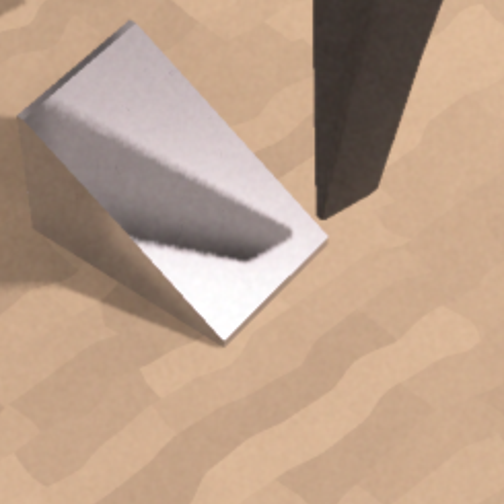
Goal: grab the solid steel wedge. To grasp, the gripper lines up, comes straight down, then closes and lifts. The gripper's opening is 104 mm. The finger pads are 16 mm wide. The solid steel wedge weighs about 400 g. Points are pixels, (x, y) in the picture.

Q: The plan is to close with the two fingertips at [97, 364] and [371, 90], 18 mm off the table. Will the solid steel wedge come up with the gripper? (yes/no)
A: no
